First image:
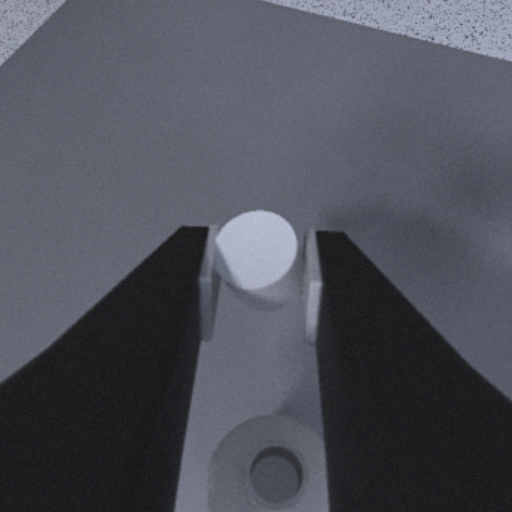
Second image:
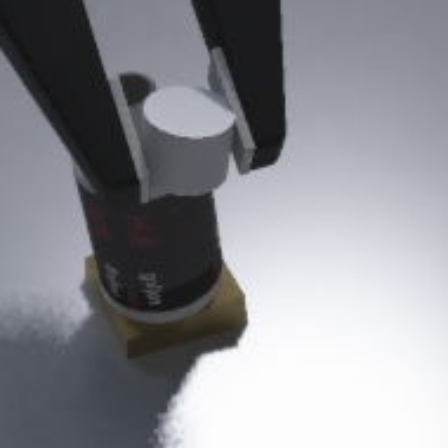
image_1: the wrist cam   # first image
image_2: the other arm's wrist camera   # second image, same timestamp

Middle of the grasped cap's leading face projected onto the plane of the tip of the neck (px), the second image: [188, 205]
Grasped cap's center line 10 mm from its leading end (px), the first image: [258, 256]
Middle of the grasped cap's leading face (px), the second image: [182, 169]
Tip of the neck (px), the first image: [276, 474]
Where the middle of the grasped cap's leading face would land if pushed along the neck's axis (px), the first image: [267, 293]

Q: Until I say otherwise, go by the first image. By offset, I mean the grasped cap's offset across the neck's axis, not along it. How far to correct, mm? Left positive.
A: -6.7 mm

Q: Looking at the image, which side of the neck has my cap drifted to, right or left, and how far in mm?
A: Left, 6.7 mm
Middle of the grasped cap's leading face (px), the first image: [268, 274]

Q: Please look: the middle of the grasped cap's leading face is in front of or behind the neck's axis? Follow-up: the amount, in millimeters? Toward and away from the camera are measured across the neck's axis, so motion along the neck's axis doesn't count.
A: Behind, 40.7 mm

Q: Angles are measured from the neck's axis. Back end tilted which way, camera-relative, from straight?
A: Toward the camera.

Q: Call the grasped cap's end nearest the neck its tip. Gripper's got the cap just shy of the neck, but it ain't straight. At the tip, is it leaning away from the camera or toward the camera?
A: Away
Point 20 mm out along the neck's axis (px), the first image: [281, 458]
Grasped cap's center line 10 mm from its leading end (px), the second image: [187, 128]
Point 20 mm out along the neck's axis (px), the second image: [112, 20]
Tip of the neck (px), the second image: [126, 90]

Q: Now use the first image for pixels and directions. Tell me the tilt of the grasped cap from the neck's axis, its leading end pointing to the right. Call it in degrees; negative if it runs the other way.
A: 13

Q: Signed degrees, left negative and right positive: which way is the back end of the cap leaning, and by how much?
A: -13°

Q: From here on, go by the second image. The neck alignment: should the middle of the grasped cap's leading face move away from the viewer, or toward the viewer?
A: Away

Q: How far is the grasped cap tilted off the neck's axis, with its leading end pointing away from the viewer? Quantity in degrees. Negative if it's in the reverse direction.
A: -6

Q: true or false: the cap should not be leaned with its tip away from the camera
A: false
